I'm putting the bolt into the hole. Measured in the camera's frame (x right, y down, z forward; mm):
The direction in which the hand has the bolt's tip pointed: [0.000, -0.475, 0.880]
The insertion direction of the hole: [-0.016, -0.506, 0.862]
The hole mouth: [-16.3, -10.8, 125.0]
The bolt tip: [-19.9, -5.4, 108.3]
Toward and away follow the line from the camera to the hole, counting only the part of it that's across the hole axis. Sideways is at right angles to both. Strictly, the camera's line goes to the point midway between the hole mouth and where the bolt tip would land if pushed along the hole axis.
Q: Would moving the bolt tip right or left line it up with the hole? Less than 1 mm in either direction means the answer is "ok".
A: Right
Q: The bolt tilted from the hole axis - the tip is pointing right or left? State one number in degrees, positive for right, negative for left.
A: 2
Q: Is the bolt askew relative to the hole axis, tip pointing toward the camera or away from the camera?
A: Away
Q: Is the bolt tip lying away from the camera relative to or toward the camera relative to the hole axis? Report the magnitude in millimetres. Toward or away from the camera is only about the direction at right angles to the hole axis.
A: 2.5 mm toward
